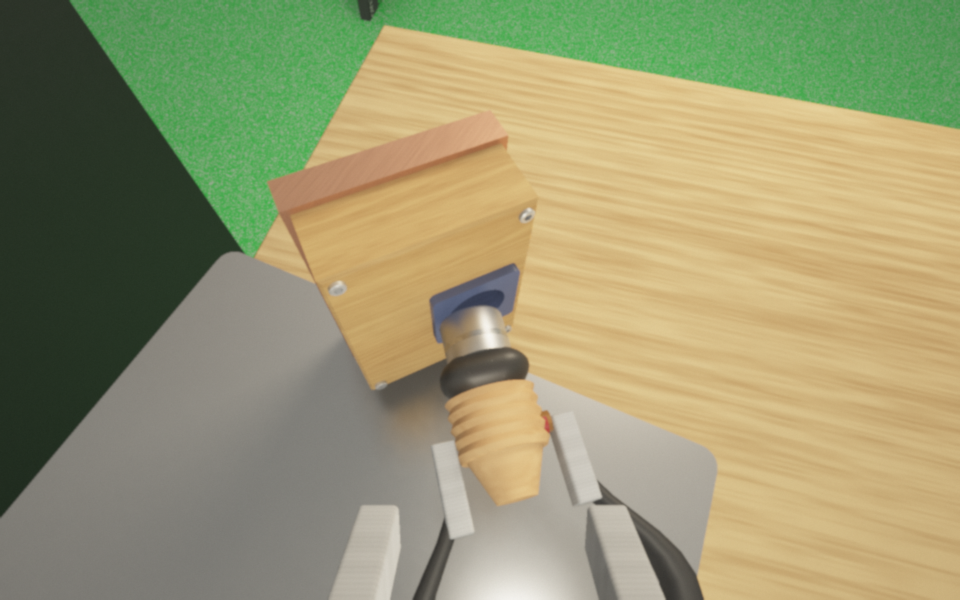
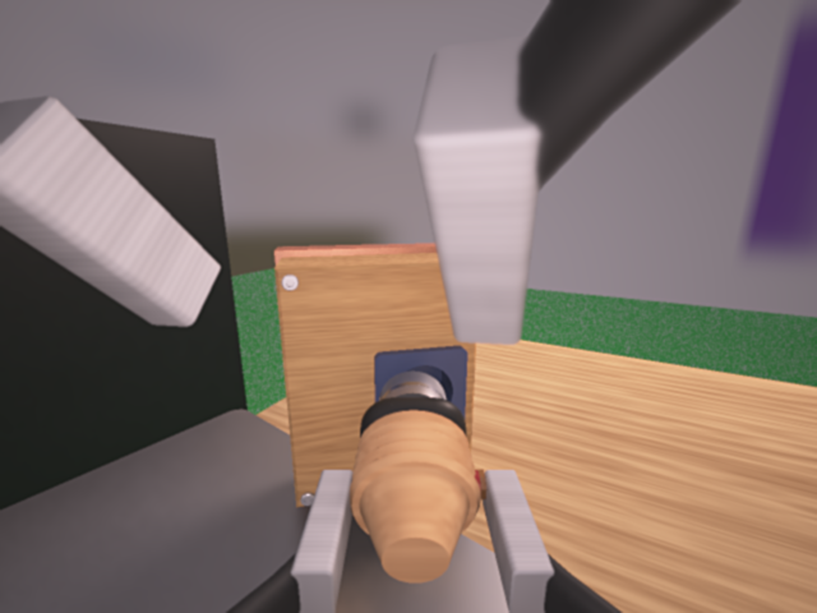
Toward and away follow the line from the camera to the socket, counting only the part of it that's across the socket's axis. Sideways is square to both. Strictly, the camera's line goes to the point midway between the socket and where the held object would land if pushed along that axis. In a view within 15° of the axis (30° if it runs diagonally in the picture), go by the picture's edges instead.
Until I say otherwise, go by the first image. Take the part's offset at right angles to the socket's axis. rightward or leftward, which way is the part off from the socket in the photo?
leftward
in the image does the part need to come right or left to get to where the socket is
right
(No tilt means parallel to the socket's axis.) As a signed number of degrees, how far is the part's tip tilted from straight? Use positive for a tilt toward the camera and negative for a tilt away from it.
-3°
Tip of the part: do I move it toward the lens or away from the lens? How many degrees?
Toward the lens, 3°
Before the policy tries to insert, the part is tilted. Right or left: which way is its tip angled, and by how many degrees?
Right, 12 degrees
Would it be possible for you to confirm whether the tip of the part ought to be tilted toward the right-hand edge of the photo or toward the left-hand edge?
It ought to be tilted toward the left-hand edge.
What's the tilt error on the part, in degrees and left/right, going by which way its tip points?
12° right
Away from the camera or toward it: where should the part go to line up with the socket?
Away from it
